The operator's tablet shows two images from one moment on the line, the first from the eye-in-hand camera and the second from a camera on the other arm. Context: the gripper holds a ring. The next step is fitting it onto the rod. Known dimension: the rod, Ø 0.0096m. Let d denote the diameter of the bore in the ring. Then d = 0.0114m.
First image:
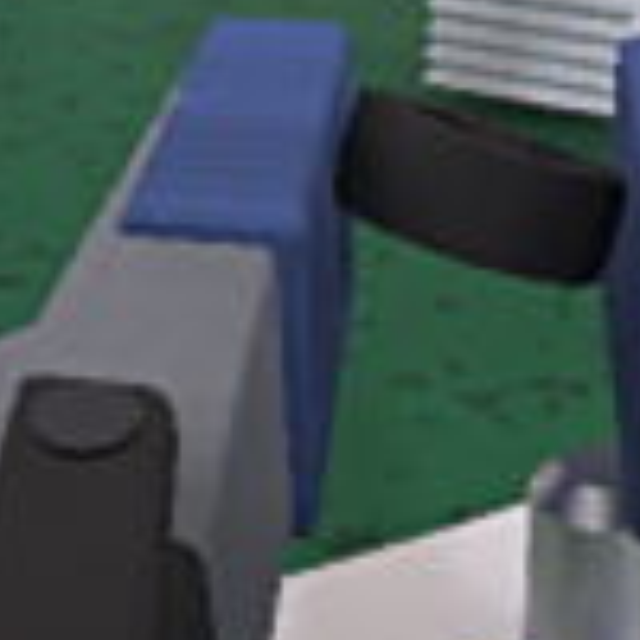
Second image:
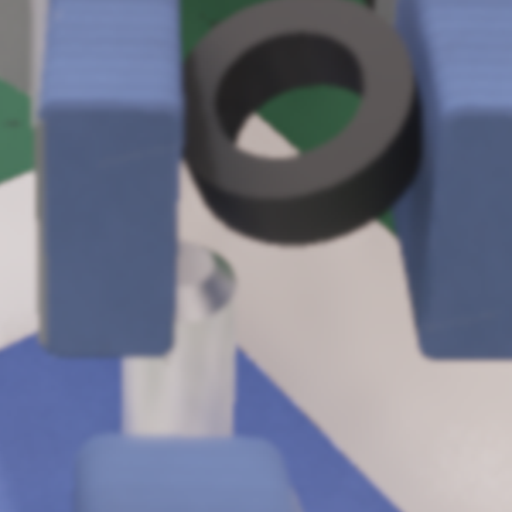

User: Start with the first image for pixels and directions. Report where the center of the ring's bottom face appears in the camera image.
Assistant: x=463, y=236
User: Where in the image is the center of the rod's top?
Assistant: x=603, y=466
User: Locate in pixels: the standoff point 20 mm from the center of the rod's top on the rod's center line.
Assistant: x=624, y=192
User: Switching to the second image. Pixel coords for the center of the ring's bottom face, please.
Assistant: x=308, y=146
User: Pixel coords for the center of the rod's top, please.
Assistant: x=179, y=263
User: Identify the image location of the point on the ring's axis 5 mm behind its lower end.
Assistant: x=294, y=108
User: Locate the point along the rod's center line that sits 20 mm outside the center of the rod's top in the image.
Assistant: x=181, y=71
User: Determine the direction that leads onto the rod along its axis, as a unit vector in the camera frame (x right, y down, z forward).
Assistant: [-0.02, 0.78, 0.62]
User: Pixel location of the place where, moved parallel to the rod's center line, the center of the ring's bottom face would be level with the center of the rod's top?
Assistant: x=300, y=289
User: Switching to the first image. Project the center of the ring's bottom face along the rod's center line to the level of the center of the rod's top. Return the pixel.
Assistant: x=456, y=437
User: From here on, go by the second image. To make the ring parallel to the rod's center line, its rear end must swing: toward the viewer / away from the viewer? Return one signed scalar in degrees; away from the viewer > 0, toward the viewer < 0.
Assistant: 15
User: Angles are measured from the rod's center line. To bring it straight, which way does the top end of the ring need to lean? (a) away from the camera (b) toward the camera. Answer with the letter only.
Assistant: a
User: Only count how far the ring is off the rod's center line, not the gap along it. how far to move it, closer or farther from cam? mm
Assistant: farther, 2.6 mm
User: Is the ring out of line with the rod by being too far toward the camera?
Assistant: Yes
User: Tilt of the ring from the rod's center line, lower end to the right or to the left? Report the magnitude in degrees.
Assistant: Right, 15 deg
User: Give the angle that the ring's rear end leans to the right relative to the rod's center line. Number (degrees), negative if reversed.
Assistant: -15
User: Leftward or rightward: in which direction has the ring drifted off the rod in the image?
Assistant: Rightward
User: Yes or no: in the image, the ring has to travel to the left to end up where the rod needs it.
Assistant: Yes
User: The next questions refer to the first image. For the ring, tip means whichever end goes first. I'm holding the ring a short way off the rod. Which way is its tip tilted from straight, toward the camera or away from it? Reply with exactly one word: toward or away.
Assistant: toward
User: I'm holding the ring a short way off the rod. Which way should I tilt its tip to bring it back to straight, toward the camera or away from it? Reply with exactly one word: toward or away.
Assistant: away
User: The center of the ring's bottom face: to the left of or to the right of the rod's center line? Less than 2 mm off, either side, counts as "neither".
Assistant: Left
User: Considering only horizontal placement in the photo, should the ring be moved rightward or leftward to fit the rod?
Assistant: It should be moved rightward.
